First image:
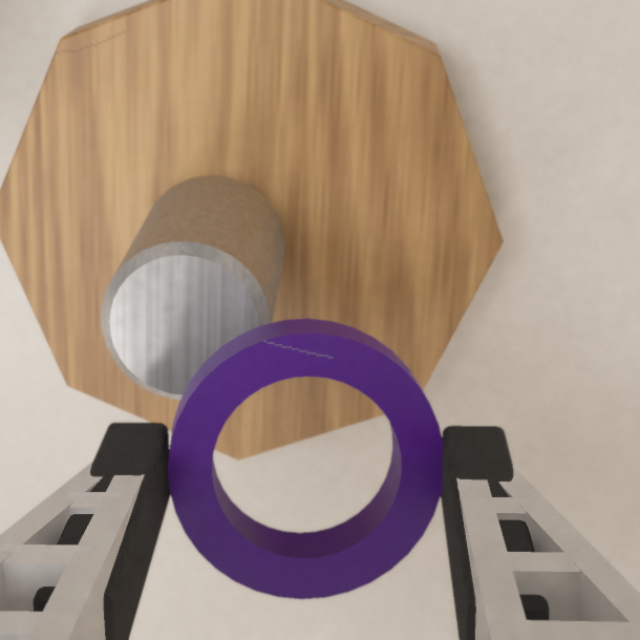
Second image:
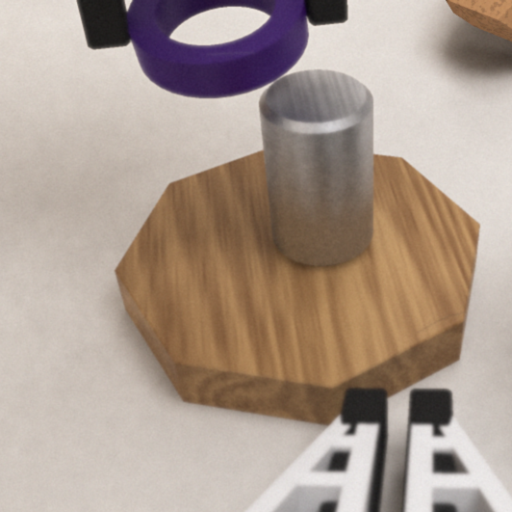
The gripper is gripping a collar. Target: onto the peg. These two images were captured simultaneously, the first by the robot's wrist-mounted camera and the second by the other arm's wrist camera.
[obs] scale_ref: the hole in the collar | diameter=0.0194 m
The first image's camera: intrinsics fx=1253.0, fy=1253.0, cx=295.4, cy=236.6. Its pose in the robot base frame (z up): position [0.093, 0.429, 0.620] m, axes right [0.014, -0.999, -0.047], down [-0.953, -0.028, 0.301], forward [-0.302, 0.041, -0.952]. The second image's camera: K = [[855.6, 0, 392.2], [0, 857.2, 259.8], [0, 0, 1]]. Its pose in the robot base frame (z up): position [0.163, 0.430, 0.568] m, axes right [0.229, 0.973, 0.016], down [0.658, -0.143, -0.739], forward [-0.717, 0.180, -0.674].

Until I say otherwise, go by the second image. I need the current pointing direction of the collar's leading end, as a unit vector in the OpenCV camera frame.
[0.05, 0.61, 0.79]
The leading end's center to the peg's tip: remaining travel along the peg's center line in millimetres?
4.9 mm
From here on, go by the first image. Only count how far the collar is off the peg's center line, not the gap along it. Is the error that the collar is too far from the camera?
Yes
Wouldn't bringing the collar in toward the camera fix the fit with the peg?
Yes
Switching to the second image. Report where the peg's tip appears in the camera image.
(316, 95)
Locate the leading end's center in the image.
(224, 42)
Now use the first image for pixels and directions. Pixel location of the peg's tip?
(184, 326)
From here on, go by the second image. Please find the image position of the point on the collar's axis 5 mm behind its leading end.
(217, 16)
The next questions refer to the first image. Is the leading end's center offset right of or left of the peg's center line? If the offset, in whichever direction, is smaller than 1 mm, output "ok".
Right
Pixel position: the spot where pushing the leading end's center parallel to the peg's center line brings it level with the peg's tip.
(304, 426)
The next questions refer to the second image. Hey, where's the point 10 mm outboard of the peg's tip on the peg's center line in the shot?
(313, 39)
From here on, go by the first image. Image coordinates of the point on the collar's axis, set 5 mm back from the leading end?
(305, 462)
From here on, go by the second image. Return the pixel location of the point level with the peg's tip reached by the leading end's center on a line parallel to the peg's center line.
(227, 68)
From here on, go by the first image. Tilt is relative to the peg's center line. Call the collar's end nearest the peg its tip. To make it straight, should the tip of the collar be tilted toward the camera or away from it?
The tip should be tilted 9.6° toward the camera.
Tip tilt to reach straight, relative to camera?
9.6° toward the camera.
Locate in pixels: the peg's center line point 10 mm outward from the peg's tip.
(171, 363)
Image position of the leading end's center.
(302, 446)
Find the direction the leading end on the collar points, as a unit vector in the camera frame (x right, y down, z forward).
[-0.06, -0.16, 0.99]
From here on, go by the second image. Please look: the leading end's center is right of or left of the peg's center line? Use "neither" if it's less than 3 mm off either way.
Left
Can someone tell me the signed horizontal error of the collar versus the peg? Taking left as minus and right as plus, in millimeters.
-14.2 mm
